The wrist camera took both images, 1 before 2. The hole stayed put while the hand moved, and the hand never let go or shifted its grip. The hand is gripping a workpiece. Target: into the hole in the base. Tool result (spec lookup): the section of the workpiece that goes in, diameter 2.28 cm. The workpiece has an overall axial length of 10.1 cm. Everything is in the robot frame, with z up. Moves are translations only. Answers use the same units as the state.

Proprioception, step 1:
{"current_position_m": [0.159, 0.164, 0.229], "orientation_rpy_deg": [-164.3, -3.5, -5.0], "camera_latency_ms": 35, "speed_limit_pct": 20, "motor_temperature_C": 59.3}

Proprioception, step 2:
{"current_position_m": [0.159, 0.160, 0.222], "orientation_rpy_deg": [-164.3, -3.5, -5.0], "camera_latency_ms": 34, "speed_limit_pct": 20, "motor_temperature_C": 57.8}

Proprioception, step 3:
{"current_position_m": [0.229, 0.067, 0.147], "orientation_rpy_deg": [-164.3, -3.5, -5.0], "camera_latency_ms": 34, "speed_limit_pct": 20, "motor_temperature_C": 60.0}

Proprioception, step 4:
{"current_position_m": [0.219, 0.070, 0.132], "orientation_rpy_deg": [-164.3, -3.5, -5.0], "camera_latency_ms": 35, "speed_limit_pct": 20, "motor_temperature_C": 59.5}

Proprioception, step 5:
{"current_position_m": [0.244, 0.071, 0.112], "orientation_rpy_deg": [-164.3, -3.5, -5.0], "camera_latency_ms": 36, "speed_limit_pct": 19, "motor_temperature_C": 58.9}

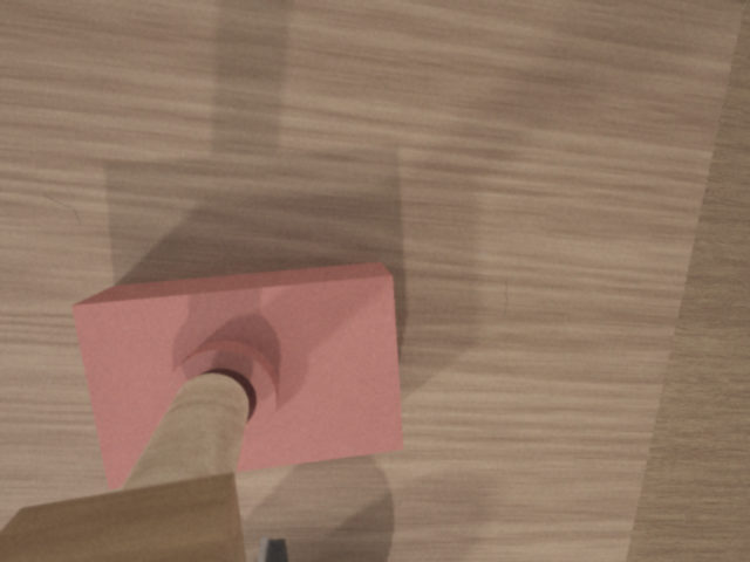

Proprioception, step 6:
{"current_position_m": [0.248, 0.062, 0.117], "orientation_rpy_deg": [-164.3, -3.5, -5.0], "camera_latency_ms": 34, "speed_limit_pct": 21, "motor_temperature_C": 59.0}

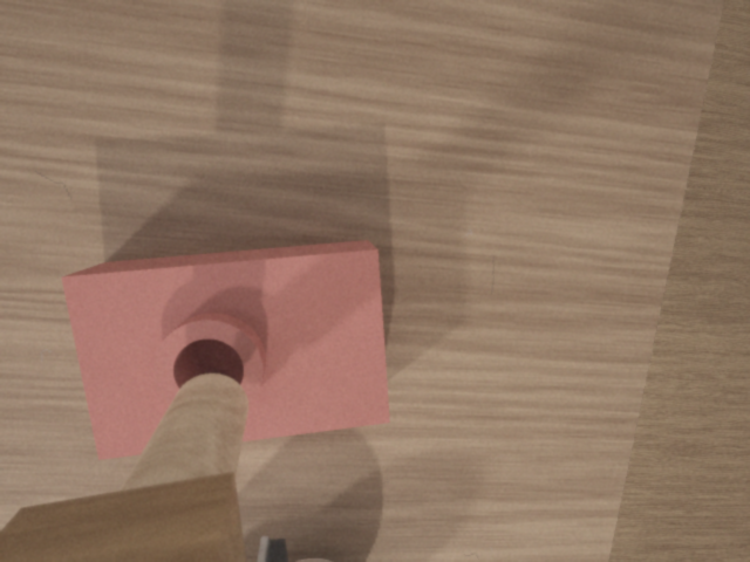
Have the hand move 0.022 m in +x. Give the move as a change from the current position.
[0.022, 0.000, 0.000]
